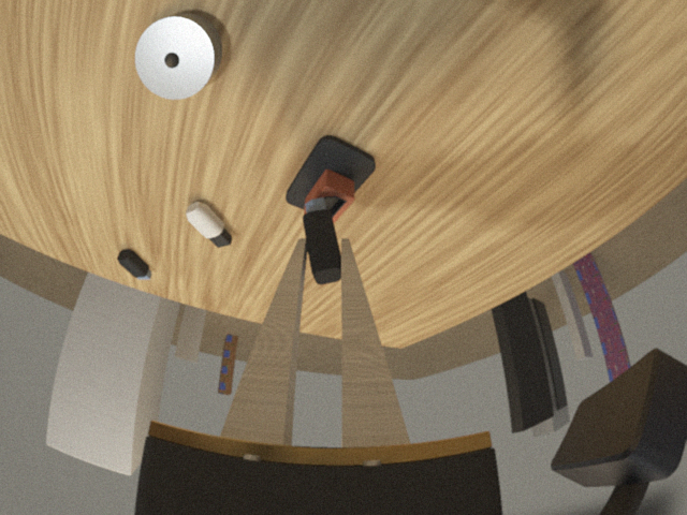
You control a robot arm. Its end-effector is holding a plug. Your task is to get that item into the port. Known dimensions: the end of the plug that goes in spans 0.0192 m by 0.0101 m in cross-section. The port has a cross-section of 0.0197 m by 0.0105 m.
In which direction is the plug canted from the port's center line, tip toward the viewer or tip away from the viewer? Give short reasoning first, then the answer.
If it were straight, the plug would be seen about 46° from end-on
It's seen about 54° from end-on
Its tail end leans 54 - 46 = 8° away from the viewer, so its tip points toward the viewer
=> toward
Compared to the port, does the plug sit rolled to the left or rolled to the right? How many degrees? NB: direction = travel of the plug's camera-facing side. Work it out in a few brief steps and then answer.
Across its tip, its midline runs from x=306, y=211 to x=324, y=208
Matched to the port, that would run from x=306, y=208 to x=323, y=211
So it's rolled about 31° to the left
=> 31 degrees left
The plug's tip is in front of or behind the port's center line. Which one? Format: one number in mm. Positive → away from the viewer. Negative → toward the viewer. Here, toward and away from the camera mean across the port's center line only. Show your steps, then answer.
Tip at x=315, y=209, port at x=328, y=208
Gap along the axis ≈ 4.8 mm
Pushed straight in, it lands at x=315, y=203
Its miss has a component of 4.4 px toward the viewer
Scale that way ≈ 1.25 px/mm
Offset = 4.4 / 1.25 = 3.5 mm
=> -3.5
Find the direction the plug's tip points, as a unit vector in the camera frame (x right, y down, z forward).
[-0.20, -0.88, 0.43]
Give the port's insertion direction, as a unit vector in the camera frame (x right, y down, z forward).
[0.00, -0.83, 0.56]
